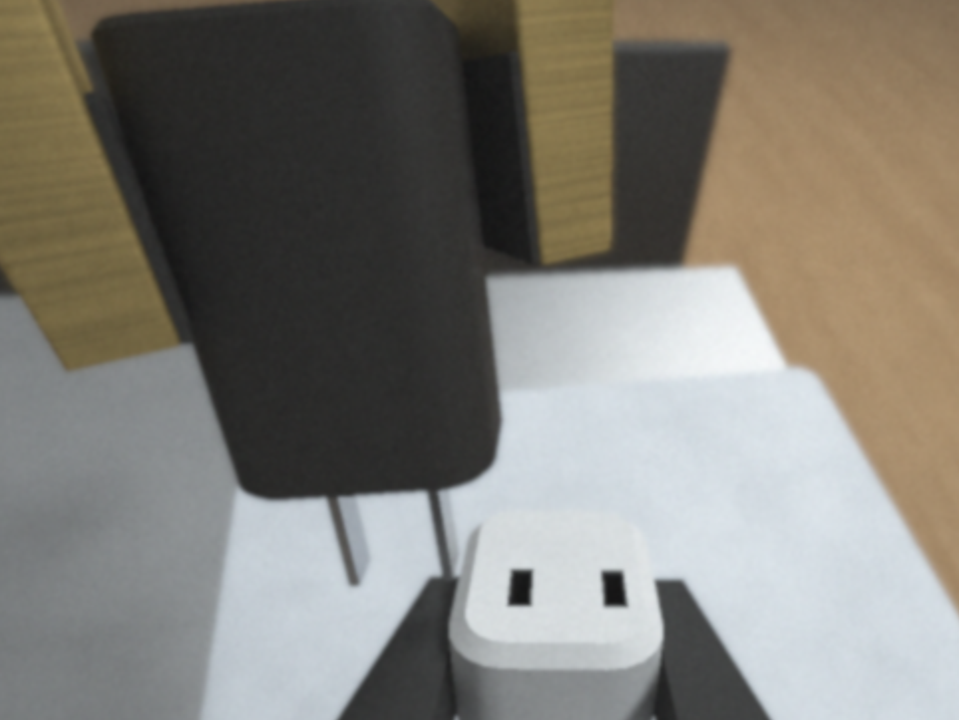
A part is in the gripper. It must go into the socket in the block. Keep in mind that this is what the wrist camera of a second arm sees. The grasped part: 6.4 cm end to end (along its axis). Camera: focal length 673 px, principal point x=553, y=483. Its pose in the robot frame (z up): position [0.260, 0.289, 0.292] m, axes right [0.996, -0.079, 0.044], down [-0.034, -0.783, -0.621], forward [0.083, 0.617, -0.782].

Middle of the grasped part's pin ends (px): x=406, y=572
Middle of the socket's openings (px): x=567, y=587
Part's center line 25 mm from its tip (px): x=370, y=403
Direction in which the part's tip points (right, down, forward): [0.07, 0.88, 0.47]
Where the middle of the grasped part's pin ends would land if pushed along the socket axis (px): x=406, y=576
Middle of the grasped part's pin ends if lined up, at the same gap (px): x=567, y=583
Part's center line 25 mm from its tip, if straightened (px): x=384, y=405
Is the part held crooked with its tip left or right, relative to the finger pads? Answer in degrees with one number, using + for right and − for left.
-3
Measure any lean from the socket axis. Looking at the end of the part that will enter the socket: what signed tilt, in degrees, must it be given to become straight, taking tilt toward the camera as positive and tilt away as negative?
-2°
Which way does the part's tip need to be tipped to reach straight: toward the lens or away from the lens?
Away from the lens, by 2°.
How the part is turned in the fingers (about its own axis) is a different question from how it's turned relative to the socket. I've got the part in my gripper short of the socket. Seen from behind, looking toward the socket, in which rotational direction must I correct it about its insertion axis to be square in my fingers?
Counter-clockwise
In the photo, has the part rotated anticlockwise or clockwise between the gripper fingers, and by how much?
It has rotated 28° clockwise between the fingers.
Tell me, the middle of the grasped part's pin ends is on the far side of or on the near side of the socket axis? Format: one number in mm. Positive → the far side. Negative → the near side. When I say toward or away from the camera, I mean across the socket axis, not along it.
+5
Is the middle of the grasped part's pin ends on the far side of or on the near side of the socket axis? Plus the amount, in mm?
5 mm to the far side
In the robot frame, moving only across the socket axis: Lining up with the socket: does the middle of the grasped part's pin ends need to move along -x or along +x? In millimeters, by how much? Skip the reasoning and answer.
22 mm +x
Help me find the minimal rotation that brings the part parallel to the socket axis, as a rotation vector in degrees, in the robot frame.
[2, 4, -2]
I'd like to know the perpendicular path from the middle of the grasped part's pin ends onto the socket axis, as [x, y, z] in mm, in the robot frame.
[22.0, -4.0, 1.7]
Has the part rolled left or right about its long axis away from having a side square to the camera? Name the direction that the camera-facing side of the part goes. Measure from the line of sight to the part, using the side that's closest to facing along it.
Left
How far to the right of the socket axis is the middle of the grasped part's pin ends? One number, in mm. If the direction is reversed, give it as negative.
-22
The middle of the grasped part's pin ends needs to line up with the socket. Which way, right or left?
Right
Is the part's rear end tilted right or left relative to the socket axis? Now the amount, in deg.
4 degrees left
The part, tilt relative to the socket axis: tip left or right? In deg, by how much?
4 degrees right
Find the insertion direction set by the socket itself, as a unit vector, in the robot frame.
[0.01, -0.37, -0.93]
